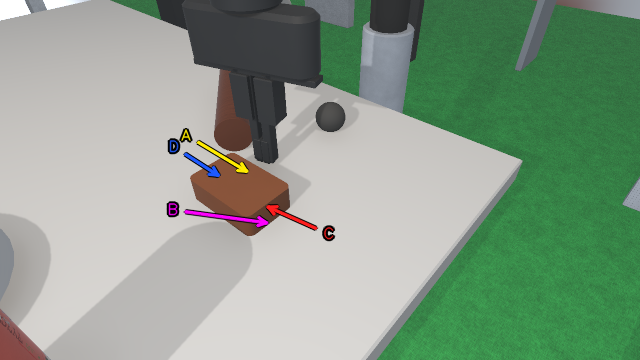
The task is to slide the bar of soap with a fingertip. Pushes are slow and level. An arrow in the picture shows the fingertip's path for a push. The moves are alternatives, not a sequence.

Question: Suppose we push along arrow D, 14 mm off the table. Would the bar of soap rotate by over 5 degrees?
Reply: No

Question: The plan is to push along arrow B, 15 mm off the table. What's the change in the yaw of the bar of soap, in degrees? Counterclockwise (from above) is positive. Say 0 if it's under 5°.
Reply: 18

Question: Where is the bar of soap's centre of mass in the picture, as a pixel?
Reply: (240, 191)
